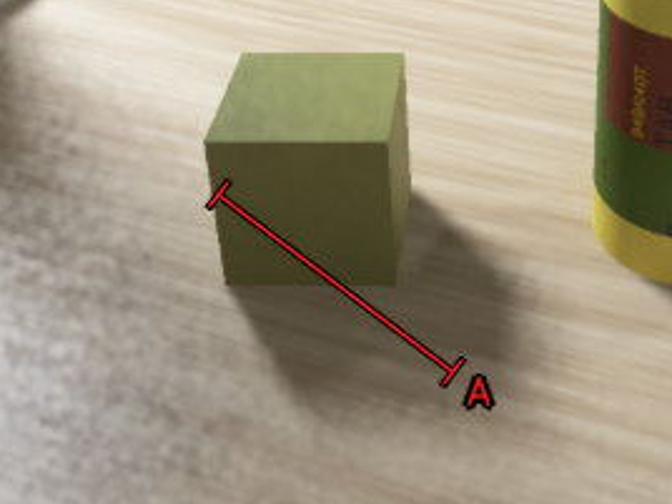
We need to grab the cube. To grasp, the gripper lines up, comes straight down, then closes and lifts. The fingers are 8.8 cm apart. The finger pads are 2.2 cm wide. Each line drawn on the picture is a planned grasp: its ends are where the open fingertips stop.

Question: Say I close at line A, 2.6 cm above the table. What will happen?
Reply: A finger hits the cube on the way in.
